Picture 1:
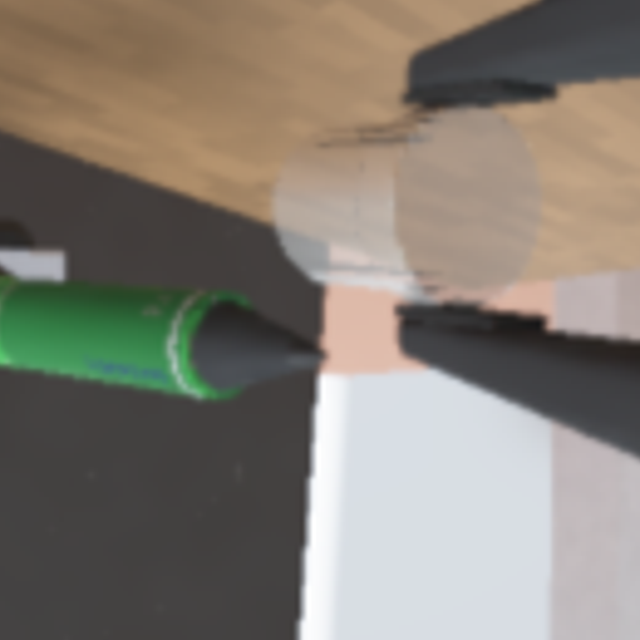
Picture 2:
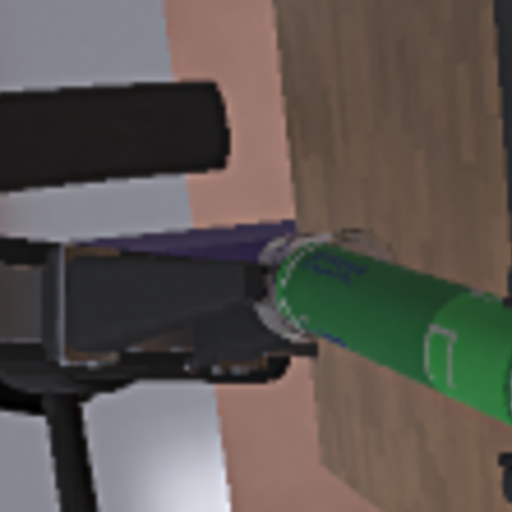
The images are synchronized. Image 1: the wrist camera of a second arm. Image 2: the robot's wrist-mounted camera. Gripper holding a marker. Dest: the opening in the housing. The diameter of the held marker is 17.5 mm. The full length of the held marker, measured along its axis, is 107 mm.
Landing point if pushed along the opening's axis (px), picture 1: (329, 357)
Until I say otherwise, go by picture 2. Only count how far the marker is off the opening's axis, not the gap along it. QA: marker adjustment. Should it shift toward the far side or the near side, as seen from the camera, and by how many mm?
Far side, 22 mm
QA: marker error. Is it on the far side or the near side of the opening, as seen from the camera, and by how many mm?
Near side, 22 mm
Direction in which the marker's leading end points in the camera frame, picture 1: [0.75, 0.02, -0.66]
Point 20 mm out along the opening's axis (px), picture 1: (264, 205)
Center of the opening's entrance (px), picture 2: (360, 278)
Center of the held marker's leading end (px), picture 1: (325, 356)
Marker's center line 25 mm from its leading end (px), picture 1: (208, 343)
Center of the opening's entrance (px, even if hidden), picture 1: (336, 205)
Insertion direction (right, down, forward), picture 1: [0.56, 0.03, -0.83]
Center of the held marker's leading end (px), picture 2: (271, 269)
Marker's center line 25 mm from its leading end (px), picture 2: (326, 290)
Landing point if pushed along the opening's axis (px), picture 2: (268, 269)
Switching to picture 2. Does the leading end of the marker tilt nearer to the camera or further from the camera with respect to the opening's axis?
Further
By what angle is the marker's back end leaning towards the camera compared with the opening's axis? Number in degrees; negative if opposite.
4.6
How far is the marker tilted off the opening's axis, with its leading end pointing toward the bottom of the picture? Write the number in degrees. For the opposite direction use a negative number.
-14.0
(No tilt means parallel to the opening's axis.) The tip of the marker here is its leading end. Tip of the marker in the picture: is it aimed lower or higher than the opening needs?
higher
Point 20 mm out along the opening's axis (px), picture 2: (410, 270)
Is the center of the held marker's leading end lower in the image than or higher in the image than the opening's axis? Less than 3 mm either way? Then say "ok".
Higher
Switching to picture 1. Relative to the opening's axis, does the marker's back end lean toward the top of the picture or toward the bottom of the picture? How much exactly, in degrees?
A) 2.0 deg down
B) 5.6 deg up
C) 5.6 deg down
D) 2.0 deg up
A
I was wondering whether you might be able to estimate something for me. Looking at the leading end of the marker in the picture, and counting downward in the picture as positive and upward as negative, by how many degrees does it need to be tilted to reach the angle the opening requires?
+2.0°
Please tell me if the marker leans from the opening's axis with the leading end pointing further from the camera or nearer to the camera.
Further
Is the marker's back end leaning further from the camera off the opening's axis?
No
